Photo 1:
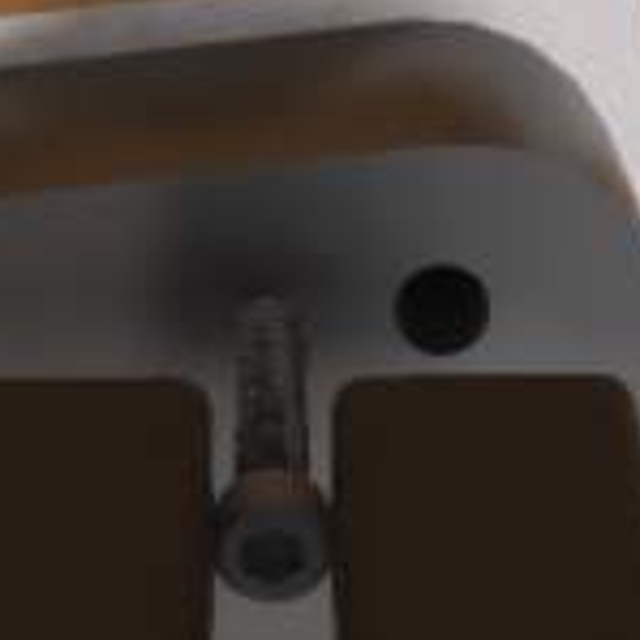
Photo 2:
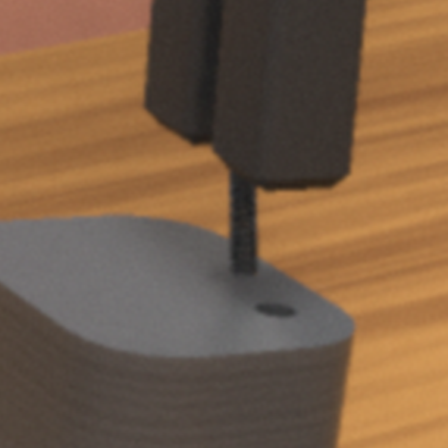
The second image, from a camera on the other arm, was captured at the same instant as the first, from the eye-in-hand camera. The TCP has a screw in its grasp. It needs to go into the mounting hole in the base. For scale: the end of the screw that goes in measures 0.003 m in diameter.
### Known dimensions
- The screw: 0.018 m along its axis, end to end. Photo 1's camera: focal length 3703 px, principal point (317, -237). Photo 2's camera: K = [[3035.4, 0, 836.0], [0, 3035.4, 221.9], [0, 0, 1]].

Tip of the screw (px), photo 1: (271, 327)
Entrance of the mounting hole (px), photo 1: (442, 310)
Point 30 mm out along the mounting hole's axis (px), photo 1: (511, 610)
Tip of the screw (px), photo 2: (243, 273)
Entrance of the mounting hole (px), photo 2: (275, 310)
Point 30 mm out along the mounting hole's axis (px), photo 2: (316, 22)
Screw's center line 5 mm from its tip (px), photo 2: (243, 226)
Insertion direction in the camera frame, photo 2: [-0.18, 0.95, 0.27]
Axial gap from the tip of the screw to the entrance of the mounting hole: 1.3 mm
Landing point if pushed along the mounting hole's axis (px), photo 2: (242, 285)
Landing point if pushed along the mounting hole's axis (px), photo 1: (270, 316)
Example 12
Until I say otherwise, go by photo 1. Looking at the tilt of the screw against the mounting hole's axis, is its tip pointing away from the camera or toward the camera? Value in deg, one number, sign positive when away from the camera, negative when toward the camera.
-8
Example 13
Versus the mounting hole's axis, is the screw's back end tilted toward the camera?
No
